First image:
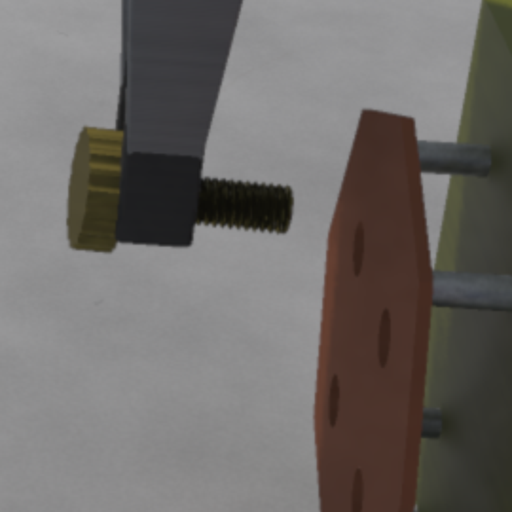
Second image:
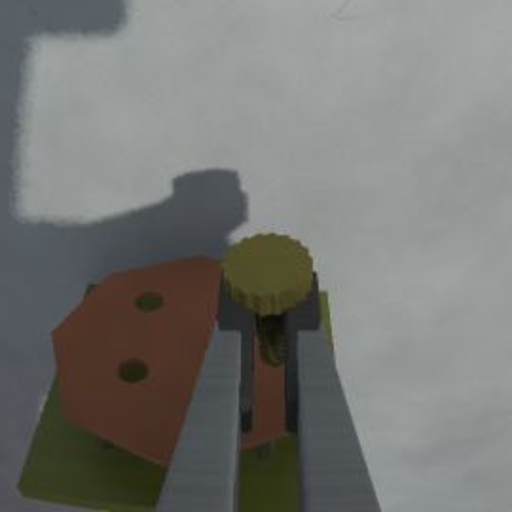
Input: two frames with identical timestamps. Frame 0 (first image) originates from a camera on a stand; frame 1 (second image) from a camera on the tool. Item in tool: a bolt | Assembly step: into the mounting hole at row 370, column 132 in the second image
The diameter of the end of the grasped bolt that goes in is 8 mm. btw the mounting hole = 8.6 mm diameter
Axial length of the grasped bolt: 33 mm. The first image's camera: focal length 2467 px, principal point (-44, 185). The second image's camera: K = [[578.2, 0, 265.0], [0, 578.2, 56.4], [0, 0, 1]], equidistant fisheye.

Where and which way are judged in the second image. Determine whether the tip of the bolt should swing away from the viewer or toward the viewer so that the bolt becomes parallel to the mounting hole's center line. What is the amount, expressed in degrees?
toward, 4 deg
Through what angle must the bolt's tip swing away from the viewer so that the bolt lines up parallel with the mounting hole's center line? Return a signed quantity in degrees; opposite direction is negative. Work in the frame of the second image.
-4
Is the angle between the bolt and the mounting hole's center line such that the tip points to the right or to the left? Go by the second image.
right
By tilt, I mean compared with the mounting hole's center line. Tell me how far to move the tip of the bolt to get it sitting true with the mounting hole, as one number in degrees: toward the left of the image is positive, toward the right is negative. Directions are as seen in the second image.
4°
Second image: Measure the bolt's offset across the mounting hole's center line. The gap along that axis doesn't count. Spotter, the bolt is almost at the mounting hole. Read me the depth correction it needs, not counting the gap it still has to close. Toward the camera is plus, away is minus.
-7 mm
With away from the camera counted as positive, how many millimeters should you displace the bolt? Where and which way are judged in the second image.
7 mm
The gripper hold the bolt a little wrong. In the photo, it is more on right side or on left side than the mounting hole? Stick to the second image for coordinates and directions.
Right side
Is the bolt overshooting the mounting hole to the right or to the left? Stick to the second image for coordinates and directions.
right
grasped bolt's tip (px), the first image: (287, 210)
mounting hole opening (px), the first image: (384, 338)
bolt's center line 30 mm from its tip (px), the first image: (98, 189)
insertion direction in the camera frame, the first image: [1.00, 0.07, 0.02]
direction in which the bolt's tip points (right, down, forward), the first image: [0.99, 0.11, 0.11]
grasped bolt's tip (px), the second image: (275, 354)
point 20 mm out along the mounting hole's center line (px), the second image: (121, 319)
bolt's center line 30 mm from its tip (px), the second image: (267, 273)
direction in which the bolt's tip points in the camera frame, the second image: [0.07, 0.91, 0.41]
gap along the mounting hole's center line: 10 mm
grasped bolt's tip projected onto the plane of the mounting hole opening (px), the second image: (275, 378)
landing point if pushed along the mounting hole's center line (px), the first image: (350, 214)
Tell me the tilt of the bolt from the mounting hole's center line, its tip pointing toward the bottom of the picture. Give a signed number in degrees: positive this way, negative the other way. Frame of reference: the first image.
+2
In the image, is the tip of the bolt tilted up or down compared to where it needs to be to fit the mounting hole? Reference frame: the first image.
down
